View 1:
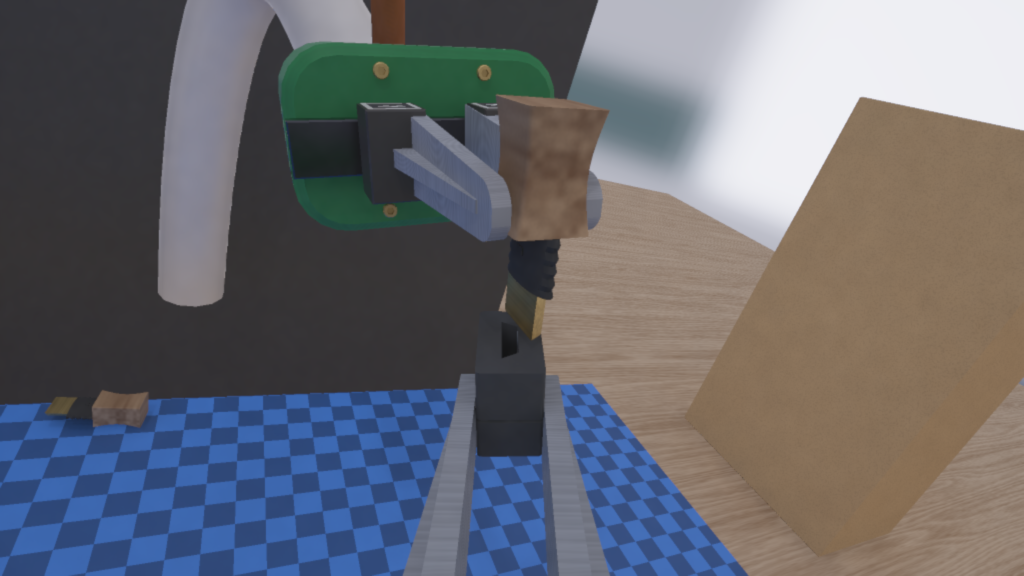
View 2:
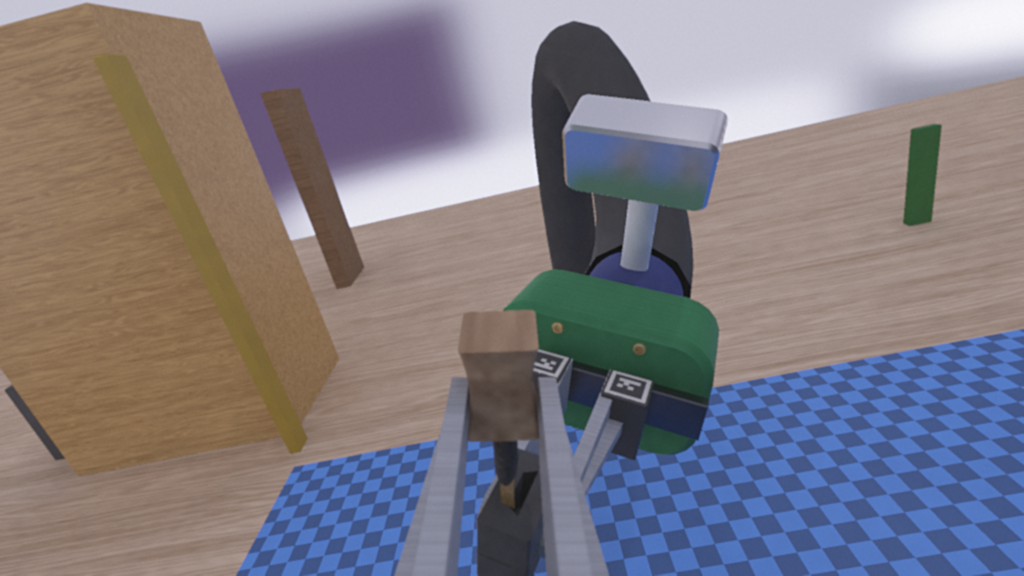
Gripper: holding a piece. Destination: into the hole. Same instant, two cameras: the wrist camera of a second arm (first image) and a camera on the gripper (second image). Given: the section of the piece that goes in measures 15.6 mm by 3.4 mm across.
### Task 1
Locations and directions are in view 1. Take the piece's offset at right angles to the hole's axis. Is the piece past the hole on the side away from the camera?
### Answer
Yes
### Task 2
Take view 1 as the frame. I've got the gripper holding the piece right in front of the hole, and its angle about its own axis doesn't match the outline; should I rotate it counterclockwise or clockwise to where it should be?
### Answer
Rotate it 22.6° clockwise.
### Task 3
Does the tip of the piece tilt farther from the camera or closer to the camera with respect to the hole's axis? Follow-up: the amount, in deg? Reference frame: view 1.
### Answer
closer, 0.4 degrees
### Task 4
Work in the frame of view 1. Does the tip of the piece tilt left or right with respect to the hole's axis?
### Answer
left
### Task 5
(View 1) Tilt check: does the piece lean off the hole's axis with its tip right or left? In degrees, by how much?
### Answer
left, 4.8 degrees
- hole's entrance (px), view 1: (509, 339)
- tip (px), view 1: (523, 324)
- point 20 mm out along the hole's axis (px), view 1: (510, 260)
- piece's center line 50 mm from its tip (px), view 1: (551, 102)
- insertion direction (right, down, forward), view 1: [-0.01, 0.90, 0.43]
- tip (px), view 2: (508, 485)
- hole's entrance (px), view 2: (522, 490)
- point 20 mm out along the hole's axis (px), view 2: (525, 437)
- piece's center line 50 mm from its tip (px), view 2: (498, 330)
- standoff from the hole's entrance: 2.7 mm
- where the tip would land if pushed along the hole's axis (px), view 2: (507, 492)
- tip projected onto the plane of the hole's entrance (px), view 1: (523, 333)
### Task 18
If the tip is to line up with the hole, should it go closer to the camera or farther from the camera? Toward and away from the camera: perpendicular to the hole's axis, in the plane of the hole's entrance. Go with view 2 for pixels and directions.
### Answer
farther
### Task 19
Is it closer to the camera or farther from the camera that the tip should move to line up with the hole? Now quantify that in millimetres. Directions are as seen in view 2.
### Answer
farther, 1.2 mm
